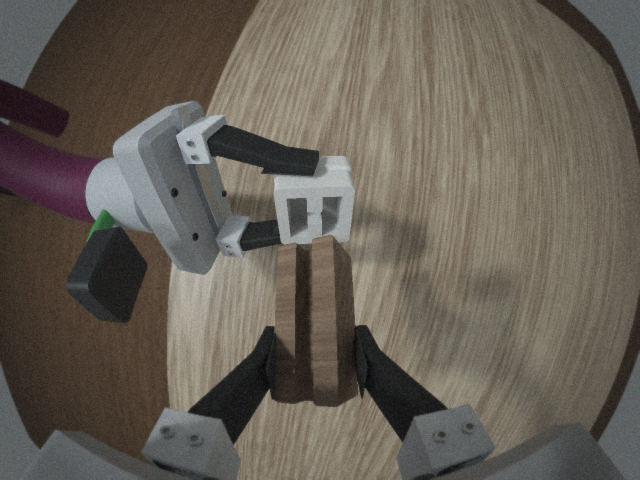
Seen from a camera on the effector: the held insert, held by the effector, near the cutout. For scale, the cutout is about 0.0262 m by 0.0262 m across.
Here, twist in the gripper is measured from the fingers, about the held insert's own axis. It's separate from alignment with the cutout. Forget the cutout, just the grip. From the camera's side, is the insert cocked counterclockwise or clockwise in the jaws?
counterclockwise
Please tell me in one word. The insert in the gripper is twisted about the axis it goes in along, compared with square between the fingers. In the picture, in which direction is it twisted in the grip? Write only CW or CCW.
CCW
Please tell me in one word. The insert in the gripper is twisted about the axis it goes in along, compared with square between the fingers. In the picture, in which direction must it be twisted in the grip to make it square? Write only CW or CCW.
CW
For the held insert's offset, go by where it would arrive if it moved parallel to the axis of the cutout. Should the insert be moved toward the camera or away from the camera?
toward the camera
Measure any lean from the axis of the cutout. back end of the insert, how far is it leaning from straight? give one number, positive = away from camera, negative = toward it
+15°
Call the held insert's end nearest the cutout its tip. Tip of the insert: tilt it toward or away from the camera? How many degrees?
Away, 15°
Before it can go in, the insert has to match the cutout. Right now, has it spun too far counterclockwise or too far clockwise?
counterclockwise
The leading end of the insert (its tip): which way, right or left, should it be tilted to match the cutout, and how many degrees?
Left, 3°
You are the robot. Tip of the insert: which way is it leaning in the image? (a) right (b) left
a
